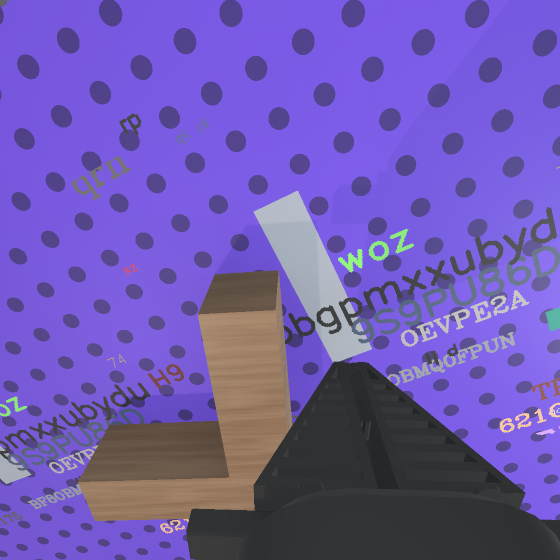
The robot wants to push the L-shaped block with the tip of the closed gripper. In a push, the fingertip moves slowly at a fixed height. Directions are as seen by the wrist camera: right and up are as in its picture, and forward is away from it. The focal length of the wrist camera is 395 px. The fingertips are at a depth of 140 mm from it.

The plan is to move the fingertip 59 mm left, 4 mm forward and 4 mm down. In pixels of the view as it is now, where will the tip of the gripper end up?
(187, 380)

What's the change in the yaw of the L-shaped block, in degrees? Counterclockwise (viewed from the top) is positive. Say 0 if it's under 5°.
33
